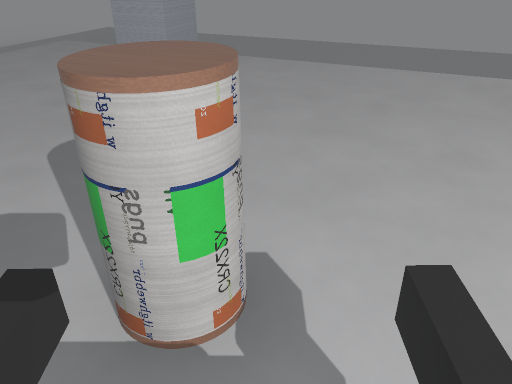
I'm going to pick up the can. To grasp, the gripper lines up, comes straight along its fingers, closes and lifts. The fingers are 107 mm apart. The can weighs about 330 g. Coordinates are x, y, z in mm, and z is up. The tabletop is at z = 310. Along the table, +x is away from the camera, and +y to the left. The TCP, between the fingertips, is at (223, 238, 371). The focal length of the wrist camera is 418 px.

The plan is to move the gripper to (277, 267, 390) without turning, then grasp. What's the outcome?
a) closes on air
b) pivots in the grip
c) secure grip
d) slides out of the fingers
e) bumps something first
c

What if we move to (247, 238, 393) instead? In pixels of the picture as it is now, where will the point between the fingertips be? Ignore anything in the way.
(231, 195)

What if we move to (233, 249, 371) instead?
(199, 272)

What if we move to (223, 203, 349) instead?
(333, 339)

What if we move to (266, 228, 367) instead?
(258, 226)

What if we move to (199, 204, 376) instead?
(354, 342)

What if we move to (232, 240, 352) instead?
(227, 312)

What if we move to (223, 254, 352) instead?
(184, 333)

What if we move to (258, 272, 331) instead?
(159, 306)
